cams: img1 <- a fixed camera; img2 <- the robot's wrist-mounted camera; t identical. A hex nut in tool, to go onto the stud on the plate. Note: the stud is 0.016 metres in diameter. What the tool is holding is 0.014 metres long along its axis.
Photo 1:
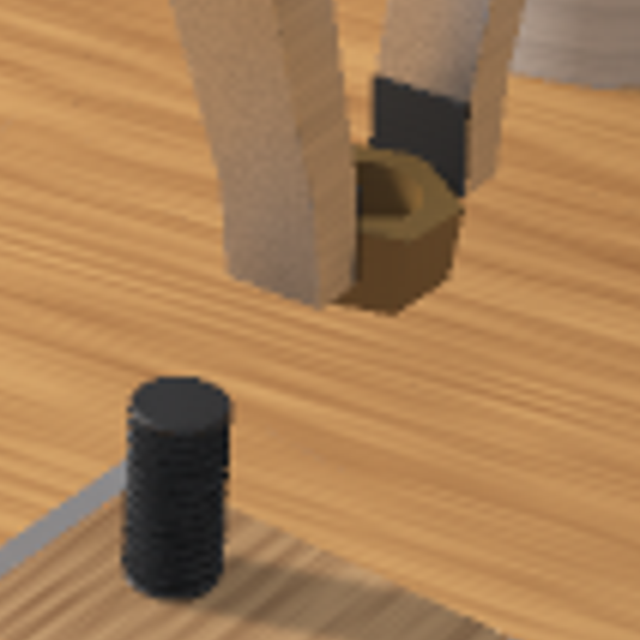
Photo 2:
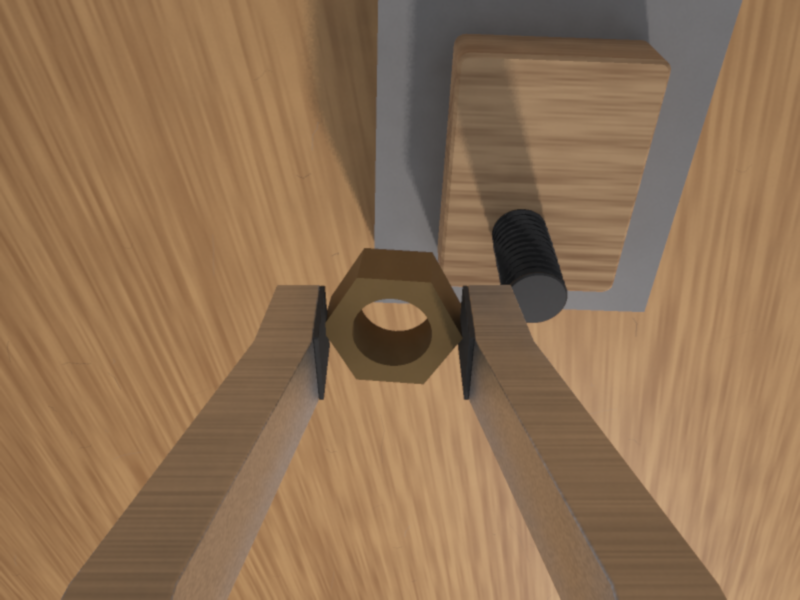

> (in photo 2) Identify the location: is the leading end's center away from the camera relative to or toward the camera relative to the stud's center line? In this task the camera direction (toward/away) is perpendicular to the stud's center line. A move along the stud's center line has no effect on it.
Toward

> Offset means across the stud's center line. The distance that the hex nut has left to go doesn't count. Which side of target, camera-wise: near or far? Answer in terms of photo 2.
Near.

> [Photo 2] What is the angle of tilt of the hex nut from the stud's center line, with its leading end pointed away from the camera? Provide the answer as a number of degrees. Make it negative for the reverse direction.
6

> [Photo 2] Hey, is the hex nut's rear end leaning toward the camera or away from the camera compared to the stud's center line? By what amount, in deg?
6° toward

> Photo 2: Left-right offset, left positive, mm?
32.5 mm

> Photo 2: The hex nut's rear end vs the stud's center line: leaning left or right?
Left
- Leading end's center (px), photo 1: (352, 264)
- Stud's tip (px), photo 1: (180, 401)
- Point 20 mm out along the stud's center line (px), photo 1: (186, 290)
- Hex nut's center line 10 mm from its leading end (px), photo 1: (363, 209)
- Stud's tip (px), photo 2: (536, 299)
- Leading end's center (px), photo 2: (396, 299)
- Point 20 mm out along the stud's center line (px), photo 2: (549, 353)
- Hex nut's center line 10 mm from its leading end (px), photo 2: (393, 324)
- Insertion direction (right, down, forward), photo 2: [0.02, -0.59, 0.81]
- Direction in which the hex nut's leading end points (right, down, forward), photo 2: [0.07, -0.51, 0.86]
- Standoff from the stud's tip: 0.0108 m
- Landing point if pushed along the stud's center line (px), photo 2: (397, 273)
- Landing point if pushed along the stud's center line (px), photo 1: (347, 323)

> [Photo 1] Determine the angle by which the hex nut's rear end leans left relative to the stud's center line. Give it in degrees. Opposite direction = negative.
-6

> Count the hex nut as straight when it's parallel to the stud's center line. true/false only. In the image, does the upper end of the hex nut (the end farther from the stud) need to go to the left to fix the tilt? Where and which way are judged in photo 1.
true

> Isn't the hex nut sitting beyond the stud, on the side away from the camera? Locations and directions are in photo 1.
Yes

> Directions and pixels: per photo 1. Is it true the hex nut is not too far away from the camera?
No
